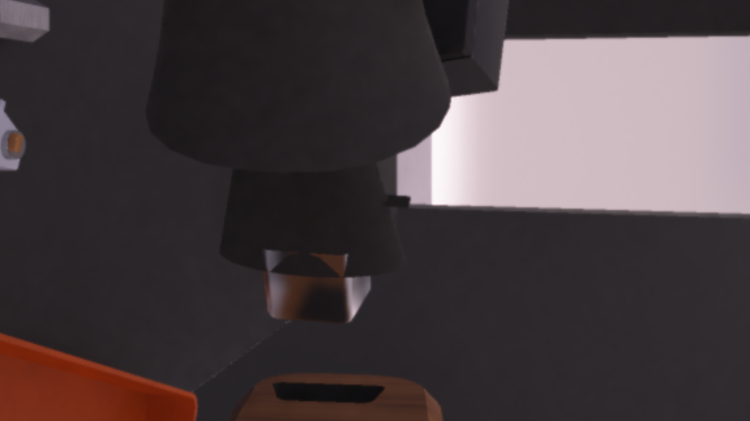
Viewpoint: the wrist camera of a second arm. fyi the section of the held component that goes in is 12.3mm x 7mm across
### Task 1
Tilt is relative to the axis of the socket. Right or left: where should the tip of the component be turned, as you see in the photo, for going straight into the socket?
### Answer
left

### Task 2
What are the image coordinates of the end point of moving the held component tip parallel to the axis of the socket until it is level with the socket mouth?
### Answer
(312, 380)

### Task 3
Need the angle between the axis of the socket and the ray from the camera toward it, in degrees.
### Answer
74.6 deg

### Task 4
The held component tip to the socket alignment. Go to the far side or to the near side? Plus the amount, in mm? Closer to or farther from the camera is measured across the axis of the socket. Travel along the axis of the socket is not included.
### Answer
Near side, 5 mm

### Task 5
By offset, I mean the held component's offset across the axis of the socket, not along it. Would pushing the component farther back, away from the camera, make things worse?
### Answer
Yes

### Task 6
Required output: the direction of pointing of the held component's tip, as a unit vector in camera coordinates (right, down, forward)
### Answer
[0.01, 0.85, 0.53]

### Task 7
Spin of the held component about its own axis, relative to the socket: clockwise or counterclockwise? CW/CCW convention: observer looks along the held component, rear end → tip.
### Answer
Clockwise

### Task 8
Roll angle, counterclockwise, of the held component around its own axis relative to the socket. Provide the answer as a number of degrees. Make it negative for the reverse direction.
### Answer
-6.7

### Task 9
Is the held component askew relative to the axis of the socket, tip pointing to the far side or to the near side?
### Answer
Far side

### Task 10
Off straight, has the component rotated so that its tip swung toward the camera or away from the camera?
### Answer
Away from the camera

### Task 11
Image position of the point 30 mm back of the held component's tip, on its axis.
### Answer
(298, 66)

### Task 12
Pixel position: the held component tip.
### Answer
(314, 302)

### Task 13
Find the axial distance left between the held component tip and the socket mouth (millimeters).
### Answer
9 mm

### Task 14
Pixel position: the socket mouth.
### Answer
(327, 392)
